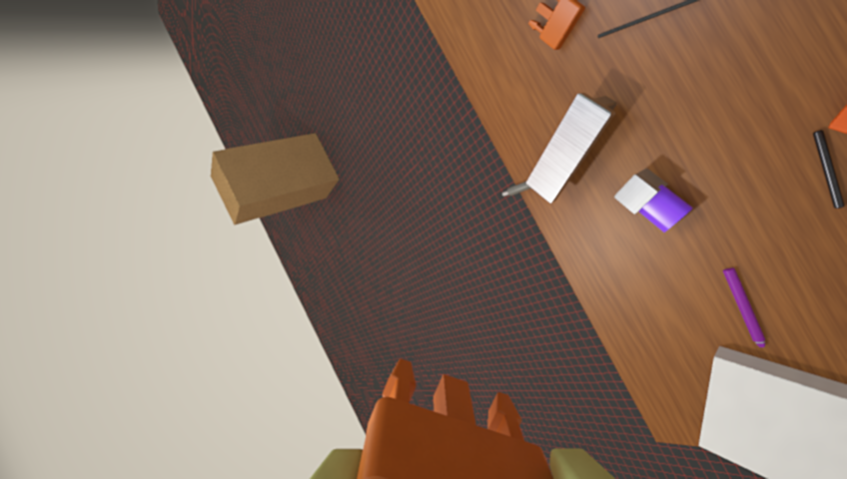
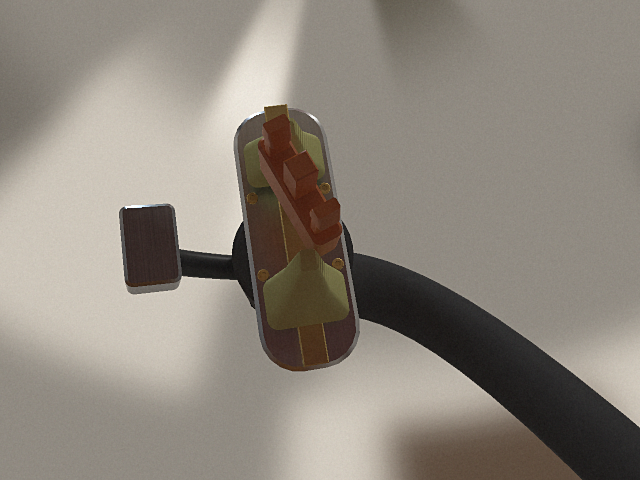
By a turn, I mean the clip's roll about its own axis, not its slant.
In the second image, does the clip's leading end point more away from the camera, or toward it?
toward

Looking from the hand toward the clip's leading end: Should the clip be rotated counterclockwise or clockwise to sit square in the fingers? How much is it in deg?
counterclockwise, 21°

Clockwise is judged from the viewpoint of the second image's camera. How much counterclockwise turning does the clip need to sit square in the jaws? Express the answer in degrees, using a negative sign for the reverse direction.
-21

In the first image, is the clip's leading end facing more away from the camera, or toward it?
away

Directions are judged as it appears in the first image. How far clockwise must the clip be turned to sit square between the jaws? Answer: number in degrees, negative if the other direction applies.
-21
